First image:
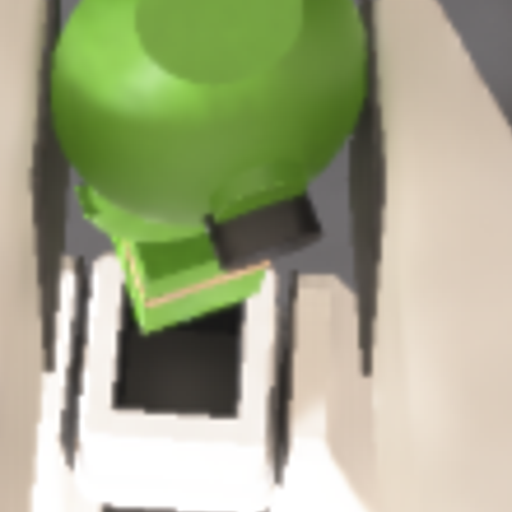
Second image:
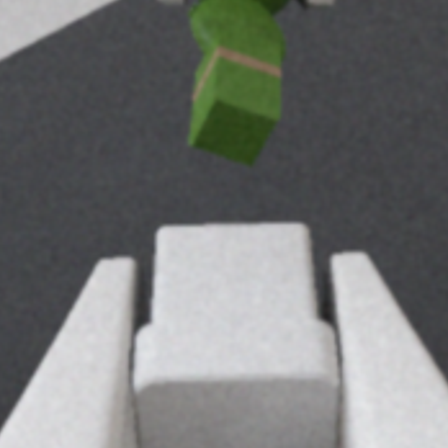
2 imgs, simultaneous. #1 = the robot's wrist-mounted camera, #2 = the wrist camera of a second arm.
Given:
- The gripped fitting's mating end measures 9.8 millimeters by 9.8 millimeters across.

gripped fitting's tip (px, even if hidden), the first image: (181, 256)
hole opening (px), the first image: (179, 349)
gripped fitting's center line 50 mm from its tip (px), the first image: (213, 53)
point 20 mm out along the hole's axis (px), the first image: (177, 291)
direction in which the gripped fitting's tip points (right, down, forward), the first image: [-0.04, 0.45, 0.89]
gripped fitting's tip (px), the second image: (233, 133)
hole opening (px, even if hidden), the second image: (234, 277)
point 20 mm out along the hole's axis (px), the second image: (231, 172)
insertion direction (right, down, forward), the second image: [0.02, 0.59, -0.81]
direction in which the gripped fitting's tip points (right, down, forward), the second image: [-0.03, 0.63, -0.78]
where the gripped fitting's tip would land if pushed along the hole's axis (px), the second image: (237, 280)
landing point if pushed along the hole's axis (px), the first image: (184, 345)

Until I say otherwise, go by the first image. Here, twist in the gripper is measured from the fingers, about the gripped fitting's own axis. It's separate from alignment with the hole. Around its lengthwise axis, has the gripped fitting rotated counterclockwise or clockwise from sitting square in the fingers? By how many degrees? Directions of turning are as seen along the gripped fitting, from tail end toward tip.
counterclockwise, 20°

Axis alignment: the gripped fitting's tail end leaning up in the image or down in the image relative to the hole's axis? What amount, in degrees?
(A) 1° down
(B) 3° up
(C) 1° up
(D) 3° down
D

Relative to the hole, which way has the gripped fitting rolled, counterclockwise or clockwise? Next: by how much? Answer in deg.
counterclockwise, 23°

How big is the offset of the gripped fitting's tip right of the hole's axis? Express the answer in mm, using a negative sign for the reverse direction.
+0.4

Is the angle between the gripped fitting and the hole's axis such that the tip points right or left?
left

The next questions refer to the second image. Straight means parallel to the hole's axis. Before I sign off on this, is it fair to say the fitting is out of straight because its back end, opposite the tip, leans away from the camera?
No

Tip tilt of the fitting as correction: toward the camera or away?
As correction, the tip should be tilted 3° toward the camera.
